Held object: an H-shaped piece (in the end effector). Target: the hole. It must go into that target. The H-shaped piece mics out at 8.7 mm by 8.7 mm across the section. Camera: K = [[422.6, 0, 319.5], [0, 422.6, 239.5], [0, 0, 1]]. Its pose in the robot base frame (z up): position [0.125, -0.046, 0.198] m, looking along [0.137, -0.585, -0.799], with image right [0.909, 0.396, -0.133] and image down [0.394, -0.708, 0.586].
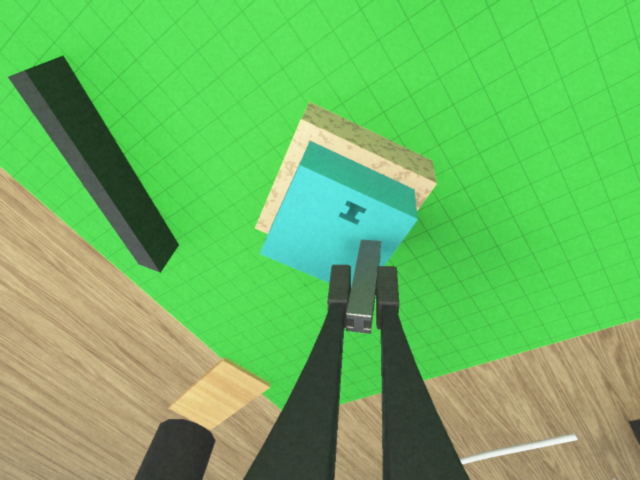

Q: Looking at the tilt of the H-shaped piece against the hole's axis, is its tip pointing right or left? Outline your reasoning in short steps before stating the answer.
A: Tip at (370, 248)
30 mm back along its center line: (363, 294)
If it were straight, that would be at (367, 295)
The difference has a component of 4.5 px left
At about 2.67 px/mm, that's 4.5 / 2.67 = 1.7 mm
Its tail end leans asin(1.7 / 30) = 3° that way, so its tip points right
Answer: Right

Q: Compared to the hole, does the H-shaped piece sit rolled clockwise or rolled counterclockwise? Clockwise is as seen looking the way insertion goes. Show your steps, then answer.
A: Across its tip, its midline runs from (360, 247) to (380, 248)
Matched to the hole, that would run from (361, 243) to (379, 252)
So it's rolled about 26° counterclockwise
Answer: Counterclockwise

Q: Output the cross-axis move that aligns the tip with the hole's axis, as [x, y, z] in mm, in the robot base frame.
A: [-14.6, 11.2, 0.0]

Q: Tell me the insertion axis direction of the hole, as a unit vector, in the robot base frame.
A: [0.00, 0.00, -1.00]

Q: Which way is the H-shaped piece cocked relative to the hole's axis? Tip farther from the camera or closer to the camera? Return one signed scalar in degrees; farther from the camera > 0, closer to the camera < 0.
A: 1

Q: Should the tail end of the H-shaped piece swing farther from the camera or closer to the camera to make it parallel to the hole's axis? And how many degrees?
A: Farther, 1 degree

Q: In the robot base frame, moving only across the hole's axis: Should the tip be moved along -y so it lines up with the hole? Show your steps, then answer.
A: Move right ≈ -9.2 mm, along [0.92, 0.38, 0.00]
Move farther from the camera ≈ -15.9 mm, along [0.38, -0.92, 0.00]
y: -9.2 × 0.38 + -15.9 × -0.92 = 11.1 mm
Answer: No

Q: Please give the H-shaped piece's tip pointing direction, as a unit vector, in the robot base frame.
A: [0.06, 0.00, -1.00]

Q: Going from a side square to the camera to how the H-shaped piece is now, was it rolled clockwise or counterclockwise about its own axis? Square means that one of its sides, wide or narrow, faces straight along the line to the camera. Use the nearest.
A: Counterclockwise

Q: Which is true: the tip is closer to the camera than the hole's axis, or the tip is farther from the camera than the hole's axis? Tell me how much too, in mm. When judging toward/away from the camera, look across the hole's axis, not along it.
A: Farther, 15.9 mm

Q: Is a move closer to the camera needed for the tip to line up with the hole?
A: Yes
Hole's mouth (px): (352, 212)
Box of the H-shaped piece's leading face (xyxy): [360, 239, 381, 256]
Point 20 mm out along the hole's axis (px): (348, 241)
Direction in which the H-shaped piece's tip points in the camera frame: [0.19, -0.56, 0.81]
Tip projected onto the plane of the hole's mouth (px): (370, 245)
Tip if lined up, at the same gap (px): (352, 215)
